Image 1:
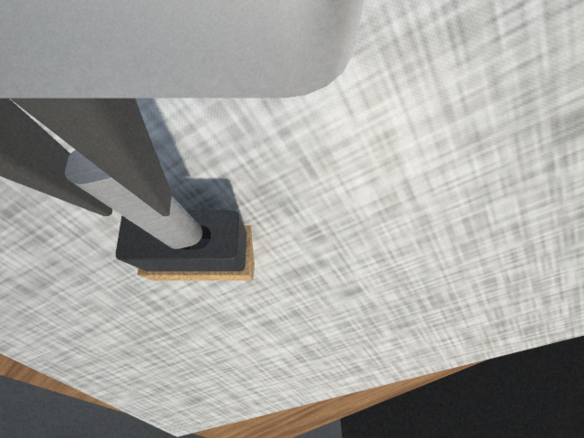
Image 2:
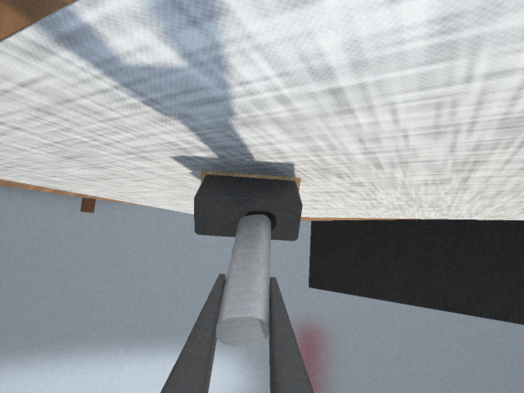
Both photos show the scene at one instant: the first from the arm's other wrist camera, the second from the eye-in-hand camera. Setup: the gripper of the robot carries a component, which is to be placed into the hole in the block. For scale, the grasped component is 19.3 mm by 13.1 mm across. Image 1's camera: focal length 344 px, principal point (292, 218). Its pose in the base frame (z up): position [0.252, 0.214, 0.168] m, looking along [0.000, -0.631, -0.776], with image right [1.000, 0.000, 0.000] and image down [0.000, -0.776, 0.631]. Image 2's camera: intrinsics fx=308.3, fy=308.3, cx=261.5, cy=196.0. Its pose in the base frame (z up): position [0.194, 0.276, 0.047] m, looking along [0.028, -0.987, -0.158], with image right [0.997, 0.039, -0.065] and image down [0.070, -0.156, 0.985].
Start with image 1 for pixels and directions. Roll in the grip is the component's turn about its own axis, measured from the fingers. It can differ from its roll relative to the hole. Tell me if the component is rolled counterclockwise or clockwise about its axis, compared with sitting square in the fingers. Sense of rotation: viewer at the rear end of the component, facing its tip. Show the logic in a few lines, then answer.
Across its tip, its midline runs from (165, 239) to (201, 230)
Square in the fingers, that would run from (165, 235) to (202, 234)
So it's rolled about 14° counterclockwise
Answer: Counterclockwise
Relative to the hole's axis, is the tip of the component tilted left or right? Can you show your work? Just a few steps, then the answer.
Tip at (183, 235)
30 mm back along its center line: (160, 215)
If it were straight, that would be at (163, 216)
The difference has a component of 2.5 px left
At about 2.31 px/mm, that's 2.5 / 2.31 = 1.1 mm
Its rear end leans asin(1.1 / 30) = 2° that way, so its tip points right
Answer: Right
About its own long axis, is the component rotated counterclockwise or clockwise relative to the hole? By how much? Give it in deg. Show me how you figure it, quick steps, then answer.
Across its tip, its midline runs from (165, 239) to (201, 230)
Matched to the hole, that would run from (165, 235) to (202, 234)
So it's rolled about 14° counterclockwise
Answer: Counterclockwise, 14°
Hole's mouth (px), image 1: (192, 236)
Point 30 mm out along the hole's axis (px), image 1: (173, 218)
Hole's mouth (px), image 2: (260, 221)
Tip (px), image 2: (254, 225)
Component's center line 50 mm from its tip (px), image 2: (248, 279)
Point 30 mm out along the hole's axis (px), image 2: (259, 249)
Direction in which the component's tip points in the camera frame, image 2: [0.04, -0.39, 0.92]
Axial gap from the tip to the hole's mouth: 4.0 mm
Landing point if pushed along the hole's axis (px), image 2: (254, 221)
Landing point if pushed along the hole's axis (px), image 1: (186, 237)
